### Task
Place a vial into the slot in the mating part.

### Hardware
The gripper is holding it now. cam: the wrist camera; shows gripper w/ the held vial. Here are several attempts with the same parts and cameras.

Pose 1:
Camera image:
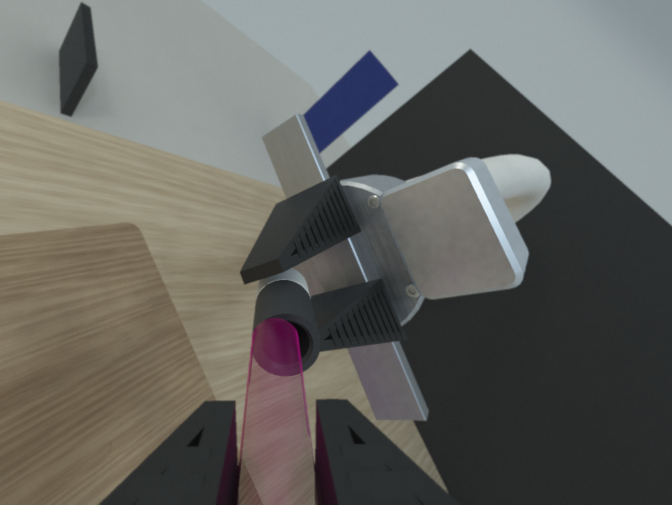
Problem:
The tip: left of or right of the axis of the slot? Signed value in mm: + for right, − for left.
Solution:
-2.3

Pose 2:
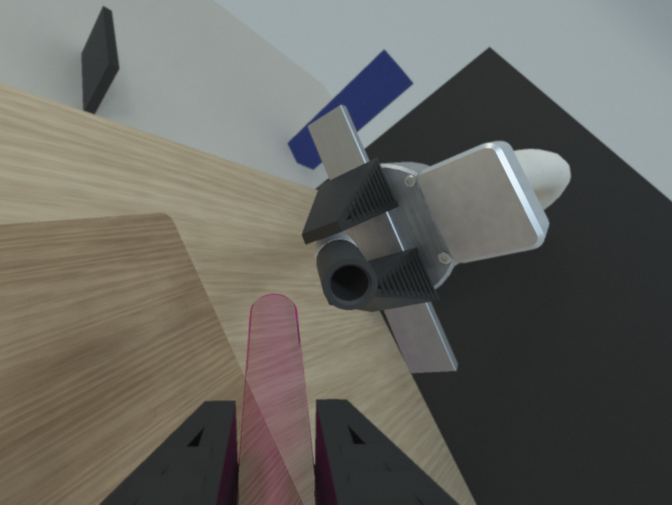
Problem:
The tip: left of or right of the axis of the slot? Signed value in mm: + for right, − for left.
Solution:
-19.6

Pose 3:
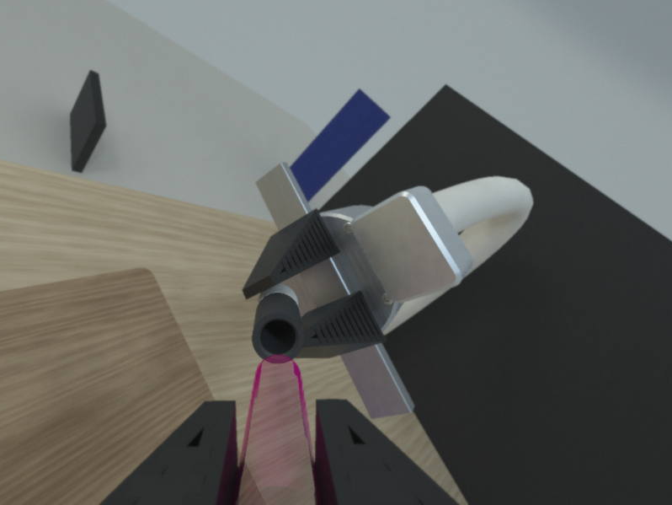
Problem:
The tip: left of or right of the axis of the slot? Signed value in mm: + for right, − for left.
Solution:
-0.1

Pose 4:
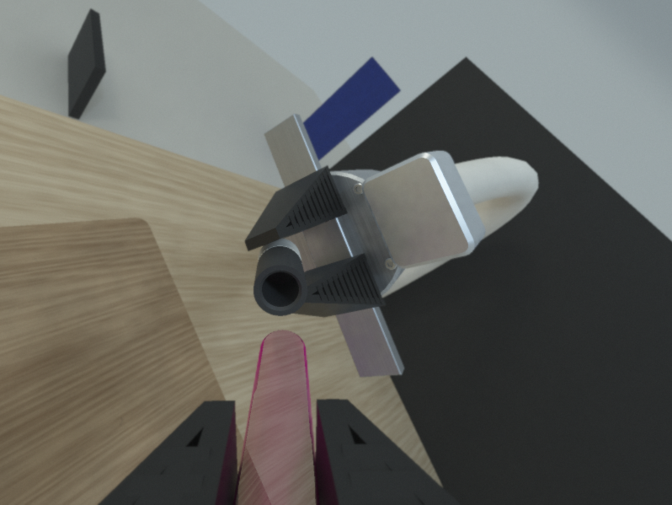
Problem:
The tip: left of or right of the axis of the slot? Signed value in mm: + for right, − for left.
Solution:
0.2
